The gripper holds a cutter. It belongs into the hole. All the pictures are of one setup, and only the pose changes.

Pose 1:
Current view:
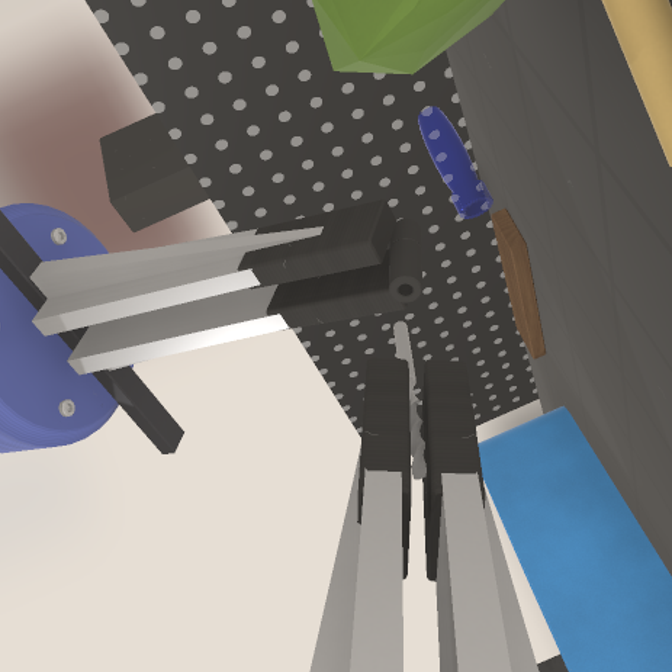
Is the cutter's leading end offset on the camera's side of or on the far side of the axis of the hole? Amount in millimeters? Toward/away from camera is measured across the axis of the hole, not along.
Far side, 0.6 mm
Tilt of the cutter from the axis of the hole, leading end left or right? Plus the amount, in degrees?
Left, 4 degrees
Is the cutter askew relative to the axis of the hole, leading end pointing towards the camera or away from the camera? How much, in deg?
Away, 16 degrees
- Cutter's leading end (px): (400, 327)
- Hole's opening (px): (405, 290)
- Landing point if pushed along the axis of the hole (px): (400, 292)
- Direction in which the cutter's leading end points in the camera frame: [-0.04, -0.38, 0.92]
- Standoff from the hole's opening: 12.1 mm

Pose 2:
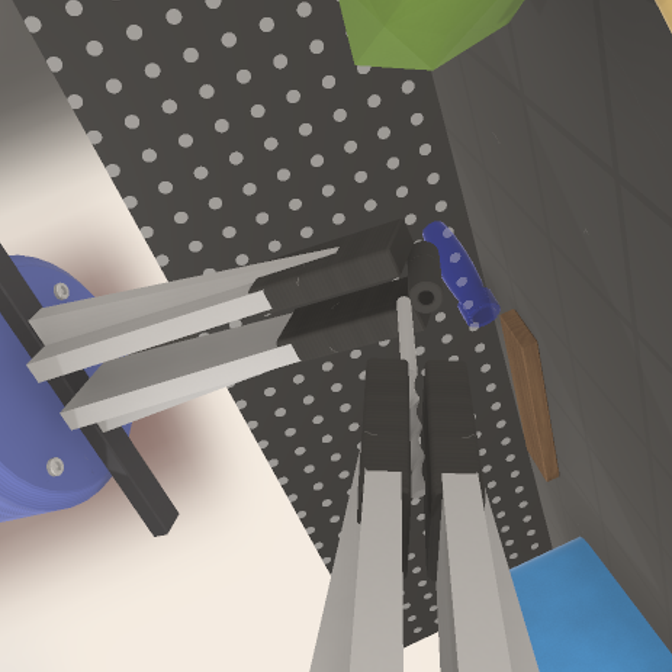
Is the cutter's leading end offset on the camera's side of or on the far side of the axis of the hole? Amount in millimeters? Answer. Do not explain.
Camera's side, 0.5 mm
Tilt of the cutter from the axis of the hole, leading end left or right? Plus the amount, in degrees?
Left, 2 degrees
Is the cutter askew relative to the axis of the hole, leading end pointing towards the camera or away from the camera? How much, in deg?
Towards, 7 degrees
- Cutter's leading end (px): (403, 301)
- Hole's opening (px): (426, 298)
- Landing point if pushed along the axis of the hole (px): (403, 297)
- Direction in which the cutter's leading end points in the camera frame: [-0.02, -0.54, 0.84]
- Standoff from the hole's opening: 2.2 mm

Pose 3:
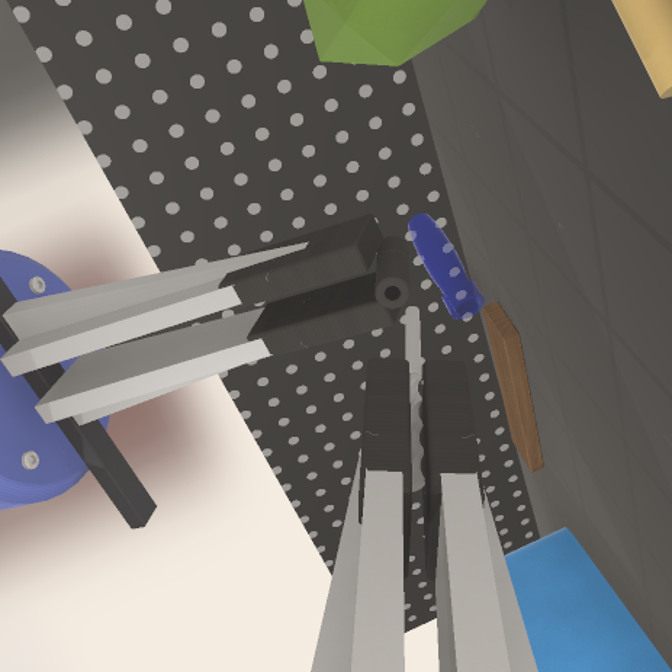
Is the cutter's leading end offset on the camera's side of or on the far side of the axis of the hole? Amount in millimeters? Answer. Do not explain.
Far side, 2.8 mm
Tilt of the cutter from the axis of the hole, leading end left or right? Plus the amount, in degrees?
0 degrees
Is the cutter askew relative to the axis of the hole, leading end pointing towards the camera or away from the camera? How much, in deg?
Towards, 2 degrees
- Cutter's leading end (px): (412, 311)
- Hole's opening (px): (392, 293)
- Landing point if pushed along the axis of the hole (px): (412, 305)
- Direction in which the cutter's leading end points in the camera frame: [0.02, -0.48, 0.87]
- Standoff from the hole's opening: 2.9 mm

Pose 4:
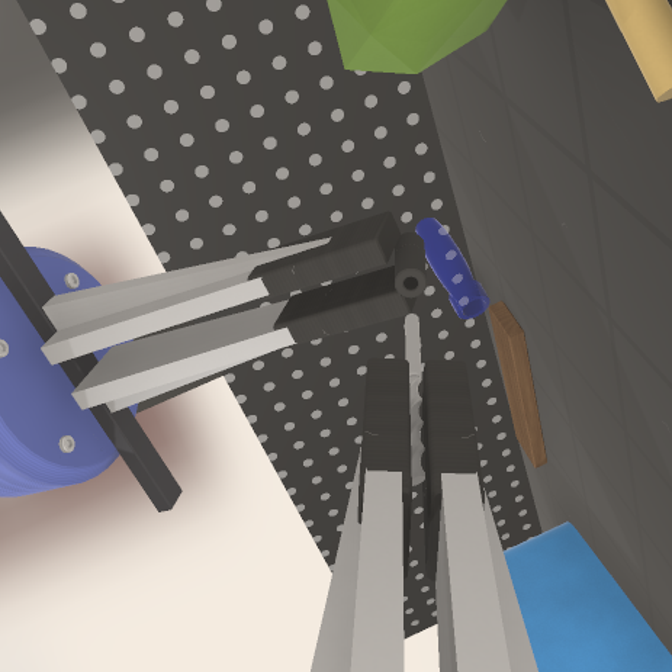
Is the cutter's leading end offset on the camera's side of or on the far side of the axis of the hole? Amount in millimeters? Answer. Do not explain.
0.0 mm
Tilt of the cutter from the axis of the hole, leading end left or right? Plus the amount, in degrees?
0 degrees
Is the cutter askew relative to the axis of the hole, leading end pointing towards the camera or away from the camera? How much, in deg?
0 degrees
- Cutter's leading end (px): (411, 319)
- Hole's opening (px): (410, 283)
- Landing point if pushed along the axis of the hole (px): (410, 283)
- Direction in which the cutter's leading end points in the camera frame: [0.02, -0.43, 0.90]
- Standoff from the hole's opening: 18.4 mm

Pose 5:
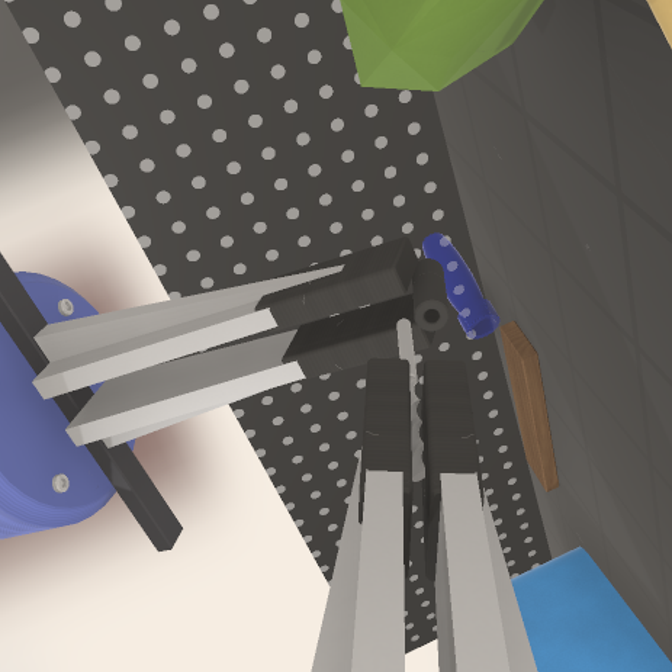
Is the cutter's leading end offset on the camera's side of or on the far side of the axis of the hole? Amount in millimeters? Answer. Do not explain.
Far side, 0.6 mm
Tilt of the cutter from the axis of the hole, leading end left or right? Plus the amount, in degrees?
Left, 2 degrees
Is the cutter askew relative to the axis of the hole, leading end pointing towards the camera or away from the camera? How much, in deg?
Away, 2 degrees
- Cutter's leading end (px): (403, 324)
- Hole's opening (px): (431, 316)
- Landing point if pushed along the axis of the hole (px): (403, 320)
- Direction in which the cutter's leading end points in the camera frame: [-0.02, -0.40, 0.92]
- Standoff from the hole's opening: 1.7 mm

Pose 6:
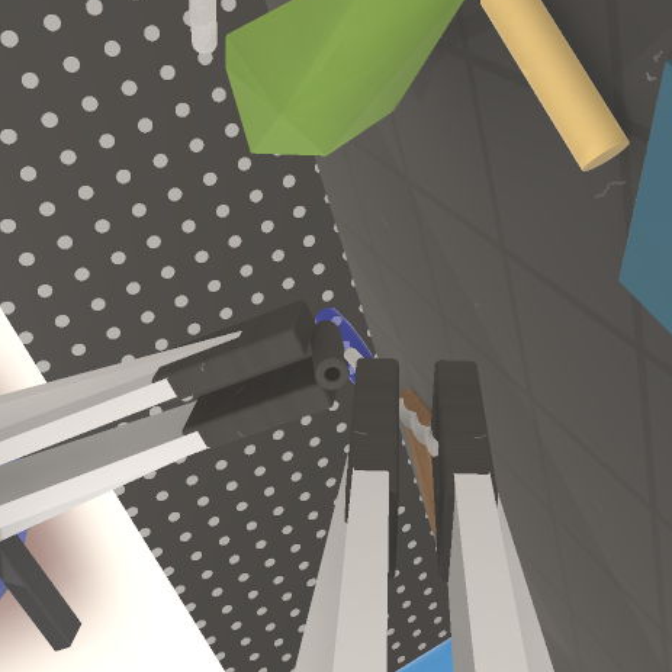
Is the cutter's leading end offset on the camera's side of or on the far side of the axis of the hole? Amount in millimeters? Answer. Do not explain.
Camera's side, 4.6 mm
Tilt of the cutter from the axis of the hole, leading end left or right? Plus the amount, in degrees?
Left, 10 degrees
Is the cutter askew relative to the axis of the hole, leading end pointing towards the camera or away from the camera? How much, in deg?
Away, 5 degrees
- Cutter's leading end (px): (350, 354)
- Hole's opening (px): (332, 374)
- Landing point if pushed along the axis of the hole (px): (349, 351)
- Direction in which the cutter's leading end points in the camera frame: [-0.28, -0.21, 0.94]
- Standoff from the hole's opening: 1.4 mm

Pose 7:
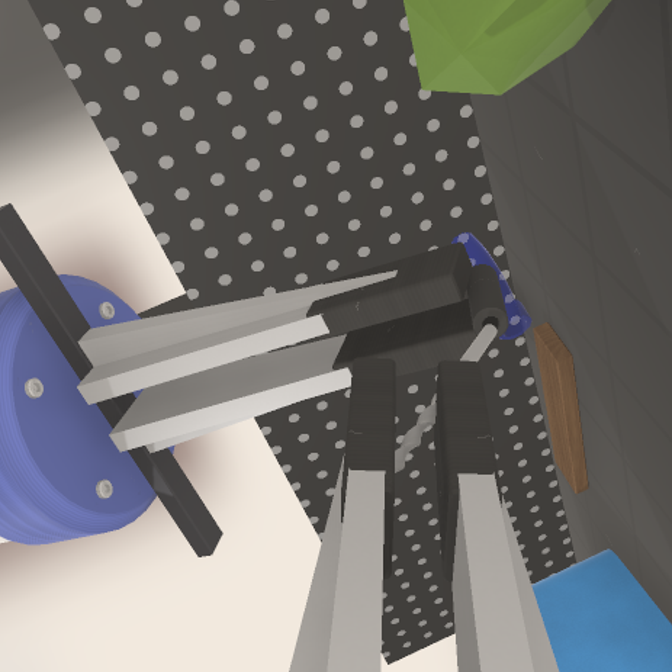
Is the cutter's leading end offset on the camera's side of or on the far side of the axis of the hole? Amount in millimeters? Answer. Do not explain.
Far side, 1.0 mm
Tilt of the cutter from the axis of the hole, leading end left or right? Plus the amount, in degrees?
Right, 21 degrees
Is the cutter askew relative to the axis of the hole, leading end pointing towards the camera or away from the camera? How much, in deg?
Away, 7 degrees
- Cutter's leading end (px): (490, 330)
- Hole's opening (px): (490, 324)
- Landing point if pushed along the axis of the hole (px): (490, 328)
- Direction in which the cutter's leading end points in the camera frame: [0.39, -0.37, 0.84]
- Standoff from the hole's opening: 0.6 mm

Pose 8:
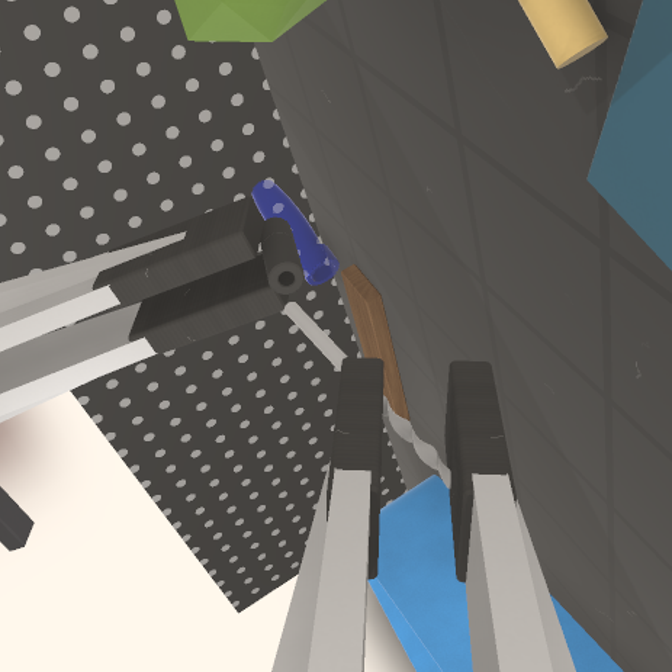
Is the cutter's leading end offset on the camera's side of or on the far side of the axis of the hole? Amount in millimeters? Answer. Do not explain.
Far side, 3.7 mm
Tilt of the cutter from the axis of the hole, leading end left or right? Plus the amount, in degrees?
Left, 20 degrees
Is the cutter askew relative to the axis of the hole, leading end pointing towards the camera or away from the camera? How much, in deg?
Towards, 10 degrees
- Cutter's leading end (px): (289, 307)
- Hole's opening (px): (286, 279)
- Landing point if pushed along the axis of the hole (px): (286, 295)
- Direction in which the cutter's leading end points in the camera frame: [-0.55, -0.50, 0.67]
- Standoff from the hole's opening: 5.1 mm
